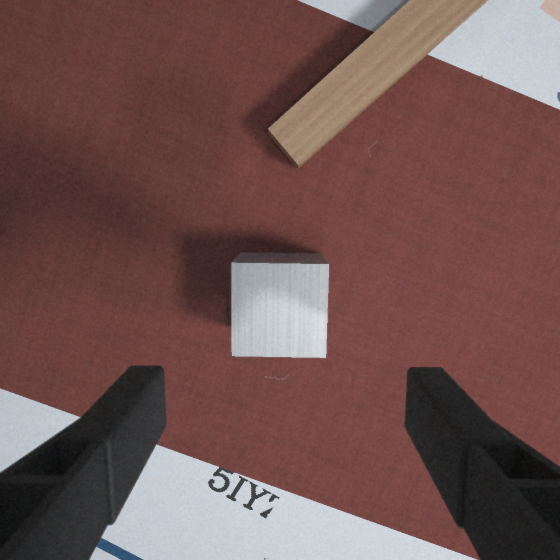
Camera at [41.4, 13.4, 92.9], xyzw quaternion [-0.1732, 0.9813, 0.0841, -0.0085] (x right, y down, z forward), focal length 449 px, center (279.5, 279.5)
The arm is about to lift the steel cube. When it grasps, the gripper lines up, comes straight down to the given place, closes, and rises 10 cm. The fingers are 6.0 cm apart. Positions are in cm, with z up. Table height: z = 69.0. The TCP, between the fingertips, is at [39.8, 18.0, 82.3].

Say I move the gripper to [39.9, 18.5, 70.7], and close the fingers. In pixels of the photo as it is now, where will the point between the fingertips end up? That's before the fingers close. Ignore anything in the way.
[280, 308]

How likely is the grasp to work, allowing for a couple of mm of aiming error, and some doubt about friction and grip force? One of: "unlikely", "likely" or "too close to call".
likely
